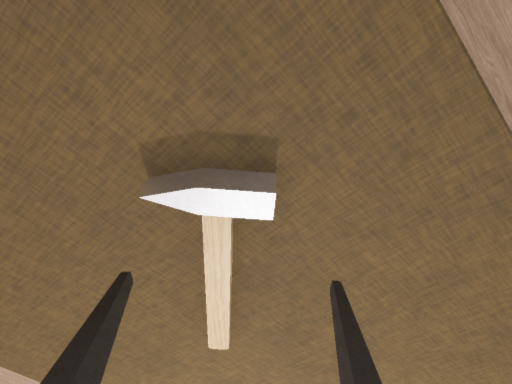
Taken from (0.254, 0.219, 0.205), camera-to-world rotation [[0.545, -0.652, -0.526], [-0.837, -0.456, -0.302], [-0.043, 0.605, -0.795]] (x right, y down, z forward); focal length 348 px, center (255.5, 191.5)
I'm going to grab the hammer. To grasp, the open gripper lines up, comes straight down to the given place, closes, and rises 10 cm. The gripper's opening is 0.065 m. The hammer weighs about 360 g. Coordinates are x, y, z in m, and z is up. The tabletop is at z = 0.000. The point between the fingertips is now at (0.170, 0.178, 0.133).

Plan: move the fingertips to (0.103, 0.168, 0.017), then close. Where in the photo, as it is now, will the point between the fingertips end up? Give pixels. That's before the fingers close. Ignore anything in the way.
(209, 203)

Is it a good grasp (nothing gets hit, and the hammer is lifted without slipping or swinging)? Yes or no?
No
